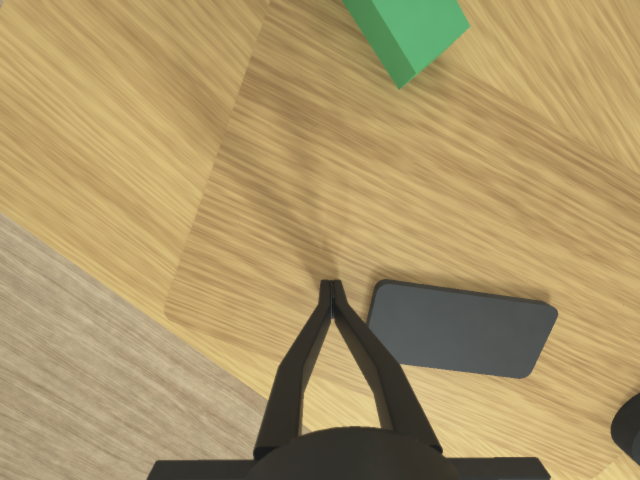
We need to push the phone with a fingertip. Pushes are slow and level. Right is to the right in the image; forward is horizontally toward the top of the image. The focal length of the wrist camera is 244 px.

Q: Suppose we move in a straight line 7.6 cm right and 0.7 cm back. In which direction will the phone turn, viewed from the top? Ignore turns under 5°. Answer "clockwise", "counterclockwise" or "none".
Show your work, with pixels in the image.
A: The push goes from [330, 290] to [426, 297].
In the image, it goes mostly right.
The center of mass is at [455, 330].
The push's line passes above the center of mass.
Pushing right, above the center of mass, turns it clockwise.
Answer: clockwise
